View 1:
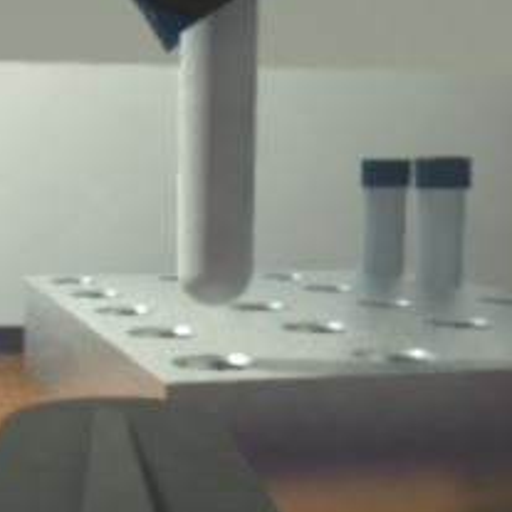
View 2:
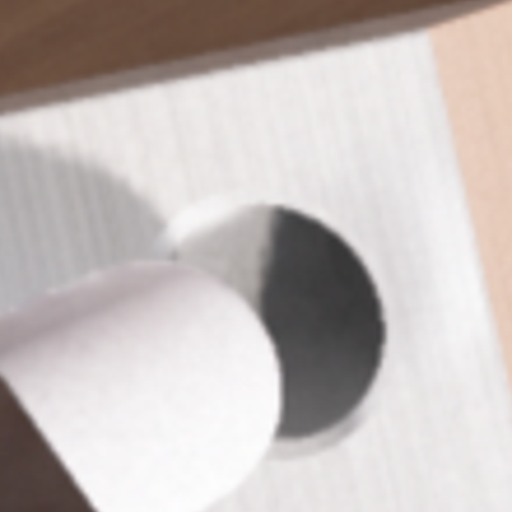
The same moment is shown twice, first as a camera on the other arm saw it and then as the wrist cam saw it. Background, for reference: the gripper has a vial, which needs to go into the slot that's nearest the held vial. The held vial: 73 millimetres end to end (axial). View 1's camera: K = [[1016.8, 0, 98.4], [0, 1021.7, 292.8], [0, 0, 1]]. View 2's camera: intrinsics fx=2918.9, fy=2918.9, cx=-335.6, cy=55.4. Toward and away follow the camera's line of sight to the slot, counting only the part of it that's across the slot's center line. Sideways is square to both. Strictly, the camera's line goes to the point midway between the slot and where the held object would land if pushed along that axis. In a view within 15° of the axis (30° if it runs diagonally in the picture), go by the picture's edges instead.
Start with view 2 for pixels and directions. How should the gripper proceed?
It's lined up and straight, so slide it straight in.
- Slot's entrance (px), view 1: [214, 362]
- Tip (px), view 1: [214, 306]
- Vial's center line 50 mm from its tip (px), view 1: [218, 35]
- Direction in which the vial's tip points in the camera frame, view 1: [0.00, 0.99, 0.12]
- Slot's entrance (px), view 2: [262, 325]
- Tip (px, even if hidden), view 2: [198, 361]
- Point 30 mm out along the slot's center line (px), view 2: [55, 434]
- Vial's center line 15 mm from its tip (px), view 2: [91, 417]
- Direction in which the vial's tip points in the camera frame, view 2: [0.53, -0.11, 0.84]
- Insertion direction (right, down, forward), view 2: [0.53, -0.11, 0.84]
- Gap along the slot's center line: 10.7 mm
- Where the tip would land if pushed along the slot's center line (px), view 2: [265, 326]
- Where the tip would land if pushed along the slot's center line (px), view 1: [213, 362]
